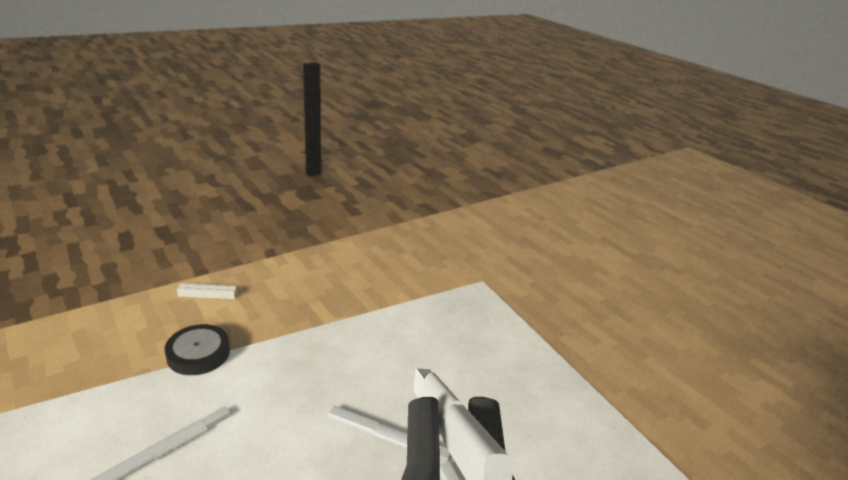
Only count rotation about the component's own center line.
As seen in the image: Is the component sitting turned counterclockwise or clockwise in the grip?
Clockwise

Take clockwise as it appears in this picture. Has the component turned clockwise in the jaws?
Yes
